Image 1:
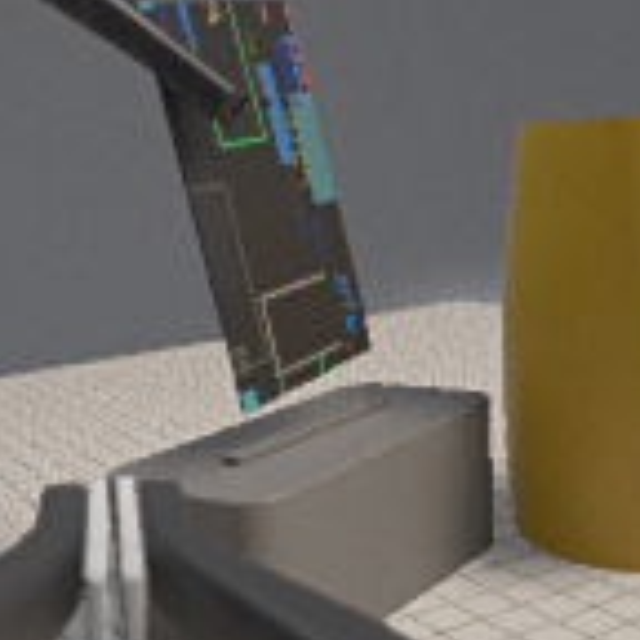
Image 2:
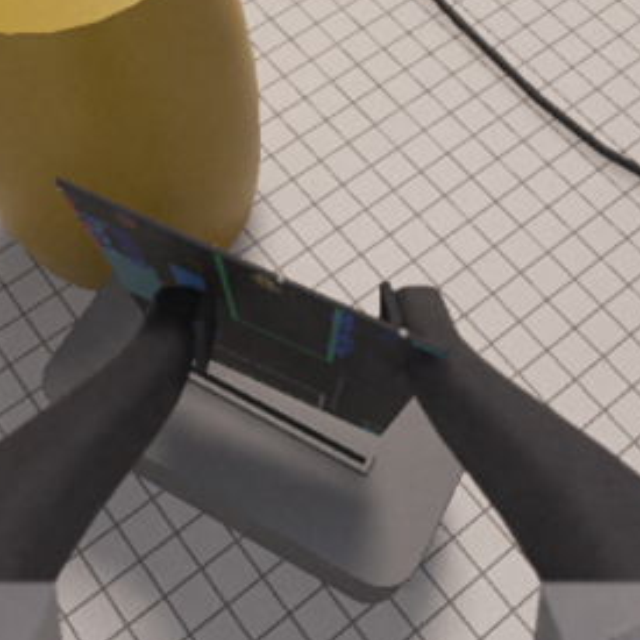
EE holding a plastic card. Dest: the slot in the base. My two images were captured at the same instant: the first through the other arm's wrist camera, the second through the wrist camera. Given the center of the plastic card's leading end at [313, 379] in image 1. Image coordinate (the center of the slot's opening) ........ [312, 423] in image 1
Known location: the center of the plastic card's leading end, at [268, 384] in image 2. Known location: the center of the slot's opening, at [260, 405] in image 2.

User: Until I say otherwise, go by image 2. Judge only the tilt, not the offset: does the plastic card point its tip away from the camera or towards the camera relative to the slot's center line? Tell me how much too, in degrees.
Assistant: away, 9 degrees
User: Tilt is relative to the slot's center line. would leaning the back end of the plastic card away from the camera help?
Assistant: yes
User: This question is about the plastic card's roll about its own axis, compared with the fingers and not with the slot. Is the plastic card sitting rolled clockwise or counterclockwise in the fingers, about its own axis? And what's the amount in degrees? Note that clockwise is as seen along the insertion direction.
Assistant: clockwise, 25 degrees
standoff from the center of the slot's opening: 10.6 mm
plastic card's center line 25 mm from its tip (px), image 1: [287, 269]
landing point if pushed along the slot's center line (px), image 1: [317, 425]
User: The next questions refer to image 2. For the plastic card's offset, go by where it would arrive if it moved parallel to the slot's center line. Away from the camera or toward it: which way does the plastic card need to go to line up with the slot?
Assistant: toward
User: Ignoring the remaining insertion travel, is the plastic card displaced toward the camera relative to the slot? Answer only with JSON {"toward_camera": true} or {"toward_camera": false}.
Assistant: {"toward_camera": false}
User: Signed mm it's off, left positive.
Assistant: -2.5 mm
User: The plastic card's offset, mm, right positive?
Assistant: 2.5 mm
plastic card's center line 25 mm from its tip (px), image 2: [264, 362]
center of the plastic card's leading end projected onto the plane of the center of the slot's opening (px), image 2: [270, 399]
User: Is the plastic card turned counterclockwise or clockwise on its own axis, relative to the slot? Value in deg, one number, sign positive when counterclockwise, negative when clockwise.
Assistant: +4
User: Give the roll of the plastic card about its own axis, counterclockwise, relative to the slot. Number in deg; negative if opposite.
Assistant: +4
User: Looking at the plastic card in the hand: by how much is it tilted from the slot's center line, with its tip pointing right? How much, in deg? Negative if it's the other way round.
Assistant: +1
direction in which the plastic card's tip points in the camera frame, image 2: [0.00, 0.27, 0.96]
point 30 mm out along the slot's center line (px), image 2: [254, 359]
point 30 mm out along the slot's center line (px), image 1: [301, 291]
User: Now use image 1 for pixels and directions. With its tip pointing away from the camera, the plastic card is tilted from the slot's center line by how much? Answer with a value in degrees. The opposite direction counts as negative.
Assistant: -1
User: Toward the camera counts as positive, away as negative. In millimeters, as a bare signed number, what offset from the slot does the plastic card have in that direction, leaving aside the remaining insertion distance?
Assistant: 2.5
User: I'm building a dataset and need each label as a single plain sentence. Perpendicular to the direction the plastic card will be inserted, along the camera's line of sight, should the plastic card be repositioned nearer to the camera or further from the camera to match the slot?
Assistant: It should be repositioned further from the camera.
